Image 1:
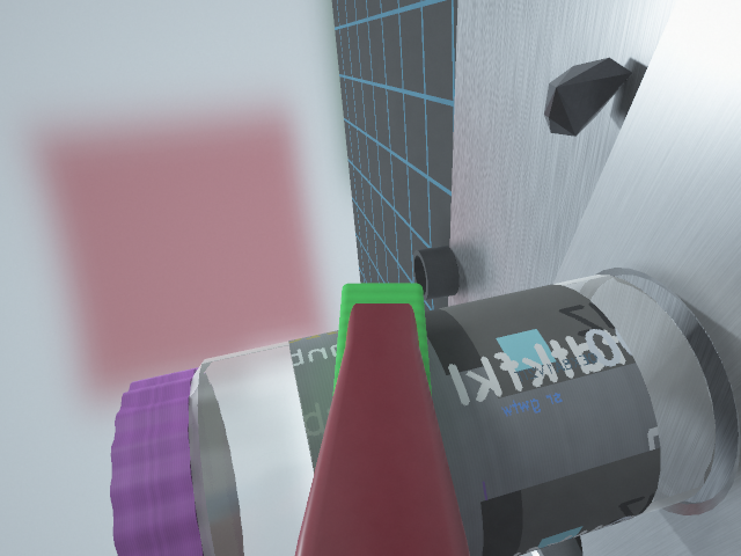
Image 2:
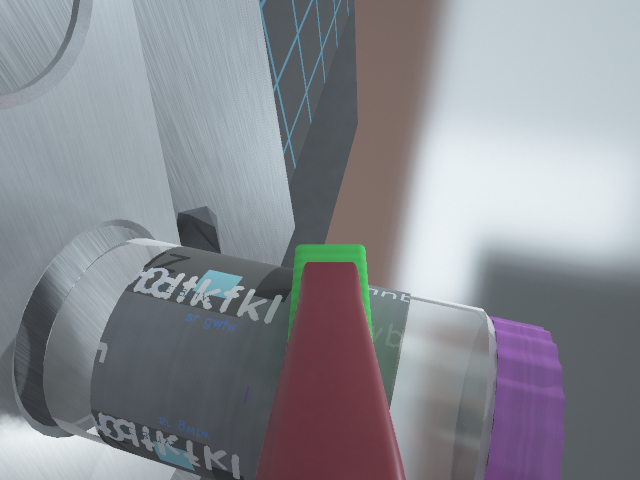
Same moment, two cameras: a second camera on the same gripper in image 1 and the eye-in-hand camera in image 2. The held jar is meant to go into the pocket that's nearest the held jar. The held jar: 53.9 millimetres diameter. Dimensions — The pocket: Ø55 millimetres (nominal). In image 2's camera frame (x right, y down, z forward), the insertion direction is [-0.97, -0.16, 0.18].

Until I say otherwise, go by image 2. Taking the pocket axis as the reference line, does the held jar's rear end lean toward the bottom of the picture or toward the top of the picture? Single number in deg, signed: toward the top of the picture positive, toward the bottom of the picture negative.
-2
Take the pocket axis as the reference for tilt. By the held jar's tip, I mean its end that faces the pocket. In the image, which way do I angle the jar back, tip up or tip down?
Tip down
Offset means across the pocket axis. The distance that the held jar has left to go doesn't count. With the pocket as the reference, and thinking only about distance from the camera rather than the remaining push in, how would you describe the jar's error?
Further from the camera than the target
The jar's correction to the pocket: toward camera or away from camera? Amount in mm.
Toward camera, 2 mm.
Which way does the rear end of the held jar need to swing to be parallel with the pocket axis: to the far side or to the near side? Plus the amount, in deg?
1° to the far side
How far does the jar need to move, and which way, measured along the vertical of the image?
1 mm toward the top
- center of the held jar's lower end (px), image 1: (626, 382)
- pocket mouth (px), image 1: (634, 386)
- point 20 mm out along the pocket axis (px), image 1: (560, 403)
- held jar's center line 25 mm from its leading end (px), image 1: (533, 407)
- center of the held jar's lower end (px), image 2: (119, 331)
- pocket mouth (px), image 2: (107, 324)
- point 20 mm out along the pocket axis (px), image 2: (172, 339)
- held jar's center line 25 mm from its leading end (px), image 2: (200, 352)
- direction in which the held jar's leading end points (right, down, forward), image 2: [-0.96, -0.18, 0.21]
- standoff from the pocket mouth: 3 mm
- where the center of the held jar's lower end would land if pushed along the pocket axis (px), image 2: (110, 329)
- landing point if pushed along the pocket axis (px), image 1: (637, 380)
